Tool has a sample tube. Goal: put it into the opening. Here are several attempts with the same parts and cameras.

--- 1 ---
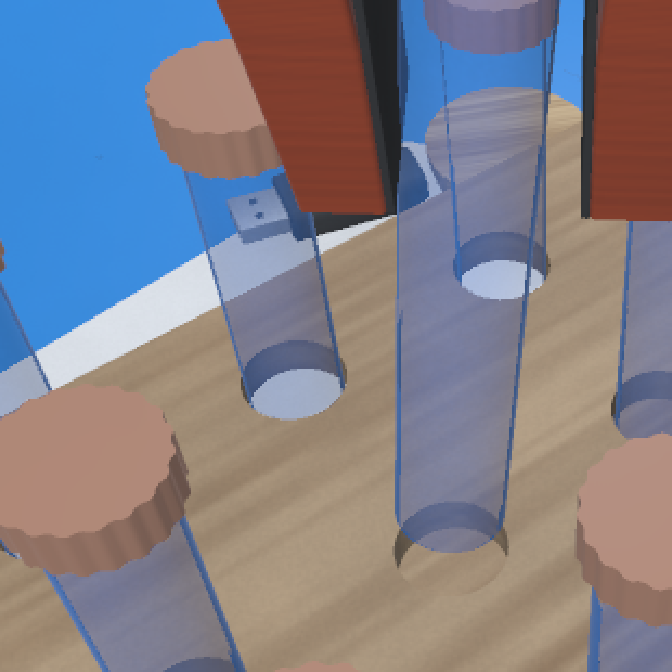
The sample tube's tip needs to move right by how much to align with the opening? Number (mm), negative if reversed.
-0.3

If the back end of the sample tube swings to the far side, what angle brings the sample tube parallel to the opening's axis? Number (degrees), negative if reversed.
-4.2

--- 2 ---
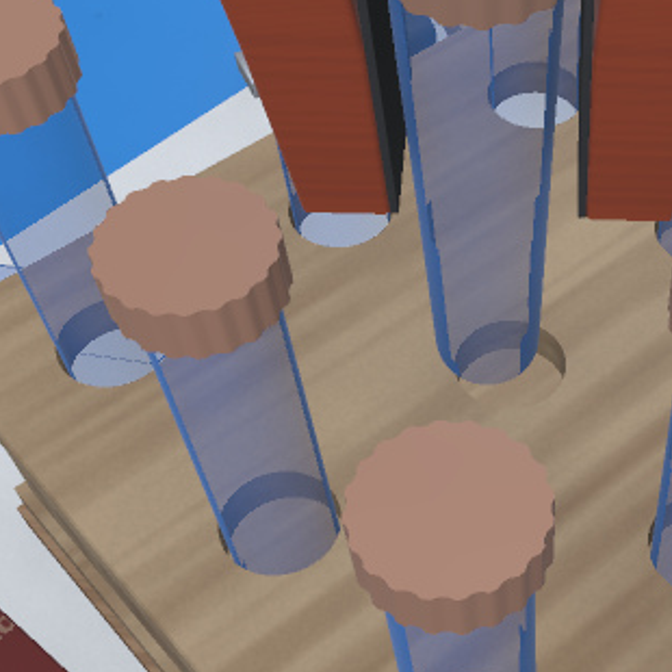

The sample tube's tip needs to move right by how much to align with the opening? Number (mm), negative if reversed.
+3.3

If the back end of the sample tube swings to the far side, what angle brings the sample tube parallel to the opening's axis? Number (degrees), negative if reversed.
+18.1

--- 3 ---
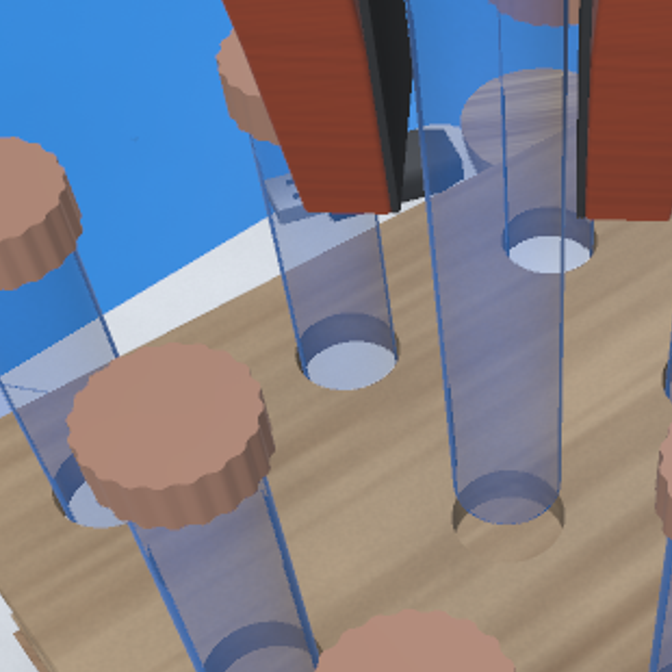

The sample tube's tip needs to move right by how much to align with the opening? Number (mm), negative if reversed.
0.0

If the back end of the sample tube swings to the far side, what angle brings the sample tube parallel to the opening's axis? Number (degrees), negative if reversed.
0.0

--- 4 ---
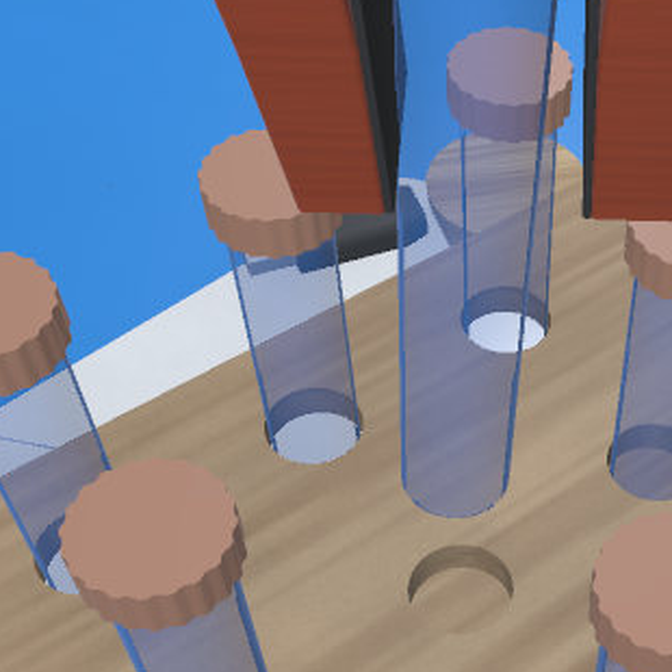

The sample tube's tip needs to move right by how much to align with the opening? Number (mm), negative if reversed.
+0.3

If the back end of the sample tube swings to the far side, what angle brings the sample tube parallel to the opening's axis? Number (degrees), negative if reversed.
+0.7

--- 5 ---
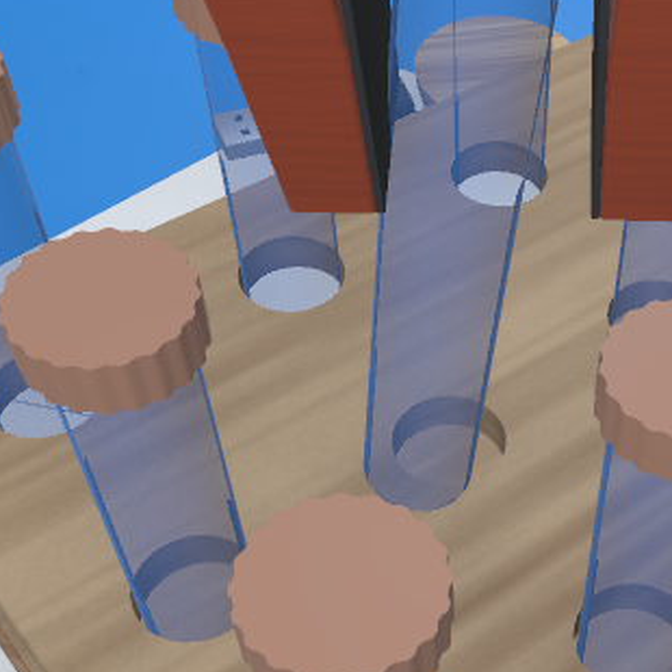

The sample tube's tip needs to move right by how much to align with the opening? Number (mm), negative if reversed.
+4.8

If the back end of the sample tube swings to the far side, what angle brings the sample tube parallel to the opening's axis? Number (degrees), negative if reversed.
+1.7

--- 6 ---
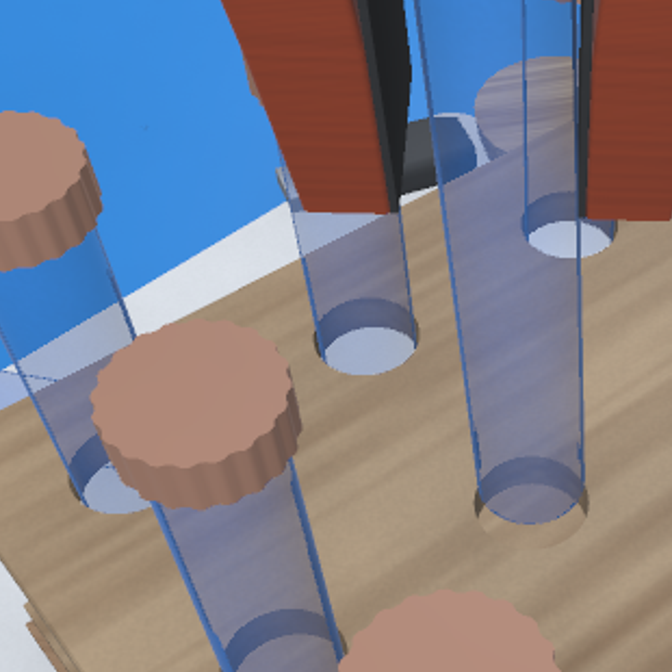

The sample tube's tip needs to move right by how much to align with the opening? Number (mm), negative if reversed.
0.0

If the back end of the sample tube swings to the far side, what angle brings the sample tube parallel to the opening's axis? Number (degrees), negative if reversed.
0.0

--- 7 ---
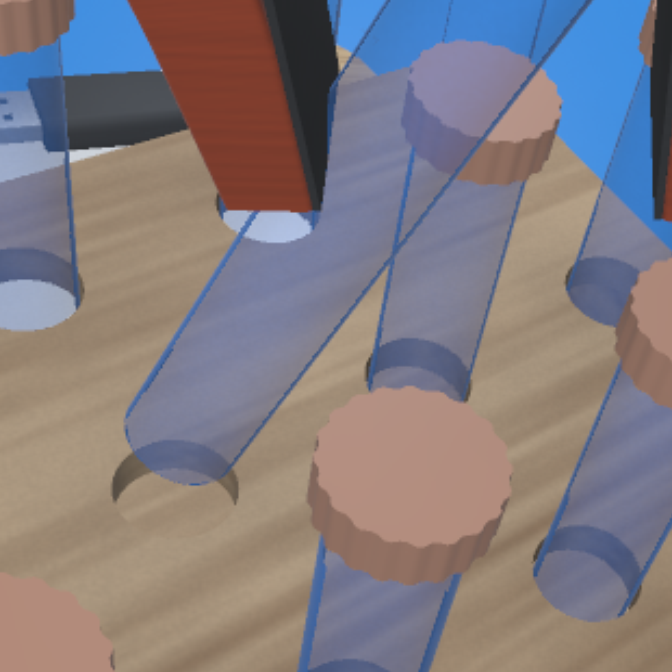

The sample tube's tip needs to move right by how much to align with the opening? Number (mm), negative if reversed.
-0.4

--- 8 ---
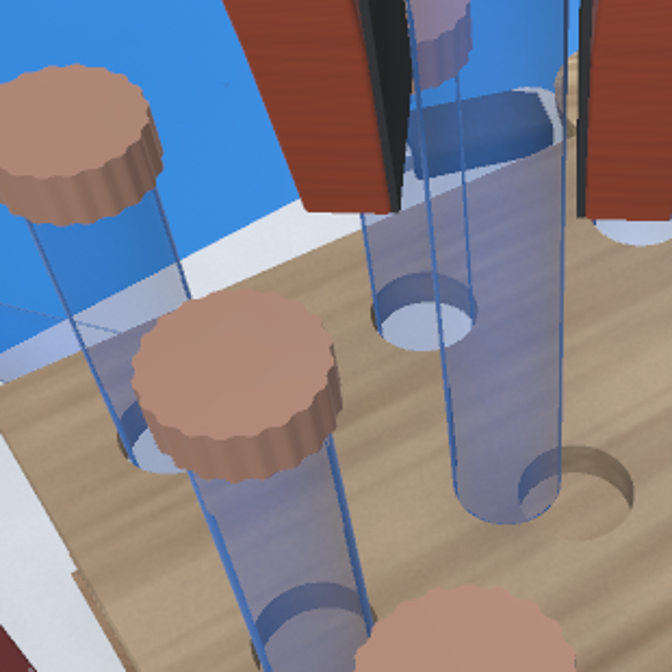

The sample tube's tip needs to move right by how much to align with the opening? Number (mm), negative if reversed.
+10.0

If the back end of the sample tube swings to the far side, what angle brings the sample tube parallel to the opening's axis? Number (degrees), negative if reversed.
-1.2
